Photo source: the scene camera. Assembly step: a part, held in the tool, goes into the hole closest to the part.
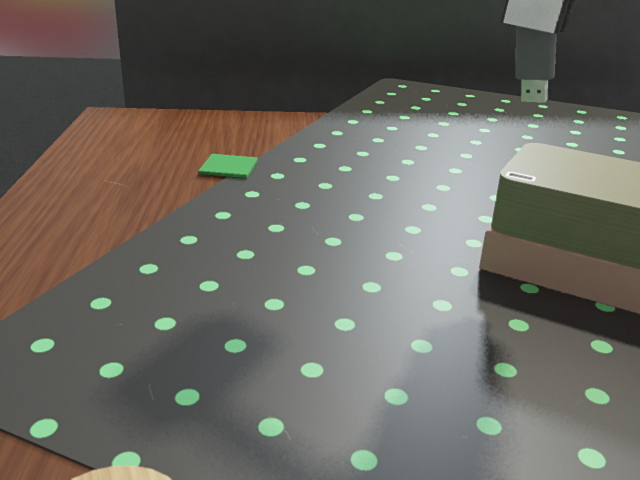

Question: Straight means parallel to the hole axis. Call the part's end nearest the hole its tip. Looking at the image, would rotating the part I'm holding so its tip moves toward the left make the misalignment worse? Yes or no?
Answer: No
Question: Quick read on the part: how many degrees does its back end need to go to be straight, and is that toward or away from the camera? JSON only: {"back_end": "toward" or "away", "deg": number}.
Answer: {"back_end": "away", "deg": 7}
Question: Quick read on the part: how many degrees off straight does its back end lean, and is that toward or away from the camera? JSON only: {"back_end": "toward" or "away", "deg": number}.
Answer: {"back_end": "toward", "deg": 7}
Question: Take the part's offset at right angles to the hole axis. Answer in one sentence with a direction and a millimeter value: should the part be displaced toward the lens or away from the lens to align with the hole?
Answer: It should be displaced 3.9 mm away from the lens.
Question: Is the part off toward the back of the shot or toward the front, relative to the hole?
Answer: Toward the front
